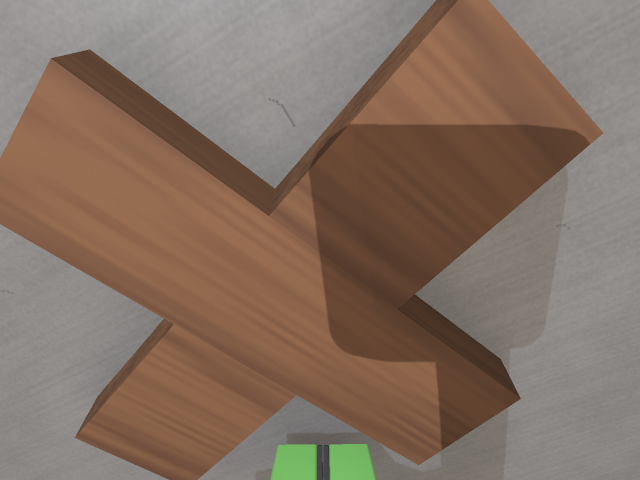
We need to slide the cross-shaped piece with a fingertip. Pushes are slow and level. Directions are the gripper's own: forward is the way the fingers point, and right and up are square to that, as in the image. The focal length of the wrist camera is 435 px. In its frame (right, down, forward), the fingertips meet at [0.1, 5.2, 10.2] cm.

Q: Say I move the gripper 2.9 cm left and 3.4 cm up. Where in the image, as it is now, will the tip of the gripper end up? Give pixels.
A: [173, 356]

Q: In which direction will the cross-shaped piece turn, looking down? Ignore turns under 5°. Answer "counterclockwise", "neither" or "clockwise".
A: clockwise

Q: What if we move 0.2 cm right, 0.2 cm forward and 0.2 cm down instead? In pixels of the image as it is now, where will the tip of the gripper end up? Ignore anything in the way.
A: [332, 461]

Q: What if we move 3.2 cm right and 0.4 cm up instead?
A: [461, 450]
